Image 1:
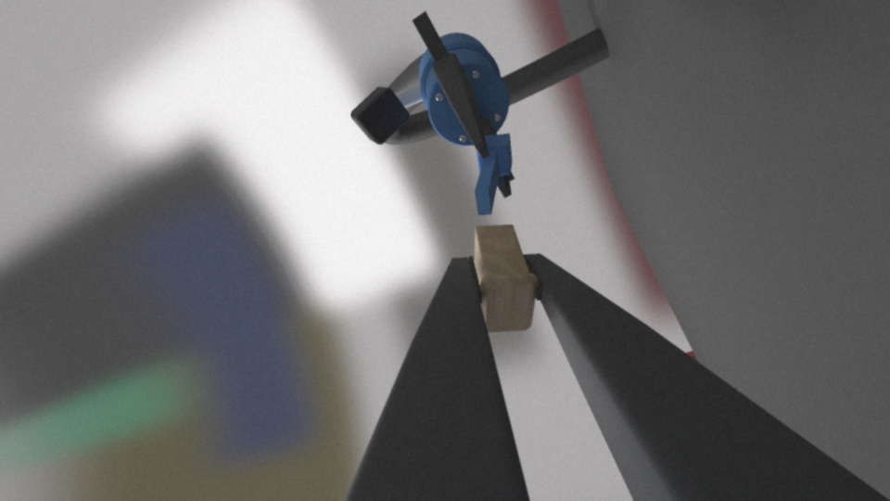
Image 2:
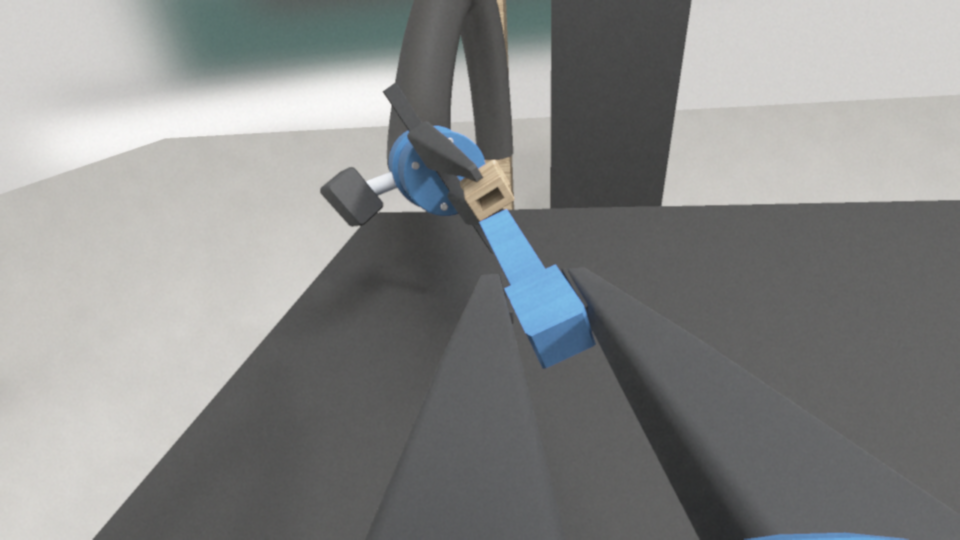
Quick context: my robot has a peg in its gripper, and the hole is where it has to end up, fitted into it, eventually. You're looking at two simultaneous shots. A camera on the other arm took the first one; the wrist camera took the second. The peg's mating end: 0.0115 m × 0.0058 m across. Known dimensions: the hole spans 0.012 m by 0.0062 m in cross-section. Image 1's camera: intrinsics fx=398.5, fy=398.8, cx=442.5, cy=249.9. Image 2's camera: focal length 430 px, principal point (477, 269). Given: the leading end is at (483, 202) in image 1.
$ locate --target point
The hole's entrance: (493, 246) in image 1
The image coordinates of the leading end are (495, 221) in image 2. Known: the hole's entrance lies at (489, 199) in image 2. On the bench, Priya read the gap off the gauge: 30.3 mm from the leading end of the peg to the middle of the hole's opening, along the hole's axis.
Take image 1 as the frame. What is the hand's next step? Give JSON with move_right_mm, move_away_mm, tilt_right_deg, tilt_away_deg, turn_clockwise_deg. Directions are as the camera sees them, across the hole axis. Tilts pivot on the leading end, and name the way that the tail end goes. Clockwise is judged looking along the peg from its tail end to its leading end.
{"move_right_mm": -0.3, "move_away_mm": 0.6, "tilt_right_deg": -12, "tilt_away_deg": -6, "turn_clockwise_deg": -9}
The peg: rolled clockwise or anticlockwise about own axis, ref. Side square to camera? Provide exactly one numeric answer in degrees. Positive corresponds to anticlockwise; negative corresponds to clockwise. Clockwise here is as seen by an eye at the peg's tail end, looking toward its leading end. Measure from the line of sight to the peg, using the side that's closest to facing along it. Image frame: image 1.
-20
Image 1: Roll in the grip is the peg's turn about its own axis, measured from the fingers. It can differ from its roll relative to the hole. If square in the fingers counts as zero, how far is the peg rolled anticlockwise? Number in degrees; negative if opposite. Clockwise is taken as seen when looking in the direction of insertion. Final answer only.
19
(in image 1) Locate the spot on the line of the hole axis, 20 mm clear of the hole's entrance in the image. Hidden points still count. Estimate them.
(485, 217)
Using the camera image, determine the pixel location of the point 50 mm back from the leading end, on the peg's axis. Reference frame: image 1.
(493, 159)
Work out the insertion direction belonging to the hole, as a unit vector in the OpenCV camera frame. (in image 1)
[0.04, 0.60, -0.80]
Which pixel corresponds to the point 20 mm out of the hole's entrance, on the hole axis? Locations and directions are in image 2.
(494, 212)
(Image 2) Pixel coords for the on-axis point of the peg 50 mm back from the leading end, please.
(540, 301)
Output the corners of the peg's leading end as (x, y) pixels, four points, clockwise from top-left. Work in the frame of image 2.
(479, 222), (506, 209), (511, 221), (484, 233)
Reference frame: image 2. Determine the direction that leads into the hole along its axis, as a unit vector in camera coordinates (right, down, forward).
[-0.06, -0.42, 0.91]
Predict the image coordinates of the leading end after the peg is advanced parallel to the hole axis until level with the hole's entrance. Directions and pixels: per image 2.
(488, 200)
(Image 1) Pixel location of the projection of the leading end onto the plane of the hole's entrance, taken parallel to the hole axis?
(493, 245)
